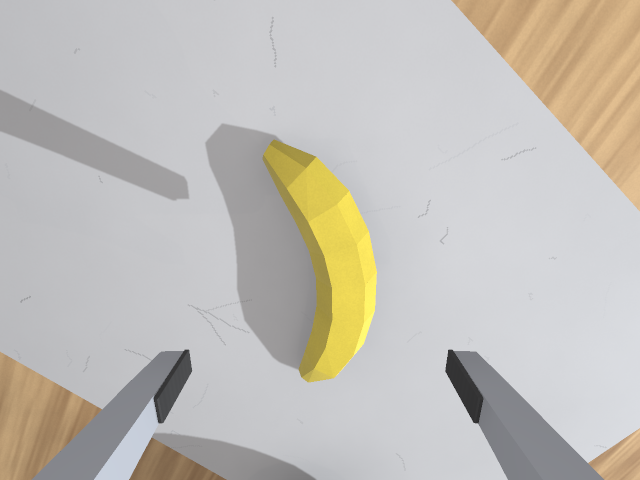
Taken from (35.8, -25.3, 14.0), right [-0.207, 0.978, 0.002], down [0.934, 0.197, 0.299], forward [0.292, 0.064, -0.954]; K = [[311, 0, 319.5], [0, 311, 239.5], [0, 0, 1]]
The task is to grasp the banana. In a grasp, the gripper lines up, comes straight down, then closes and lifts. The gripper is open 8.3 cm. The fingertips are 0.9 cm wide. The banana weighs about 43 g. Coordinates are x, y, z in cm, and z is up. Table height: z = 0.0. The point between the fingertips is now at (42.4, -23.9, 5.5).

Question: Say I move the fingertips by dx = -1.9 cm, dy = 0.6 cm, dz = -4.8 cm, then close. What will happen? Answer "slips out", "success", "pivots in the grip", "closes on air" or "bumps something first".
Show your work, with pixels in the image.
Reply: Open fingertips: (250, 258) and (431, 258)
Their height above the table: 0.7 cm
Way in: clear.
The fingers overlap it by 1.7 cm from their tips.
Width at the pads: 2.9 cm
Once gripped, the pads press on it about 15° from head-on.
Weight: about 43 g
Center of mass: (332, 275), 0.8 cm horizontally from the middle of where it's gripped
The pads can hold that.
Answer: success

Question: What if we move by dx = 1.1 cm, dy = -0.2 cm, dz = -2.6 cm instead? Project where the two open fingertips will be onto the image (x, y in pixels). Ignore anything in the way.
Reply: (208, 338) and (407, 338)
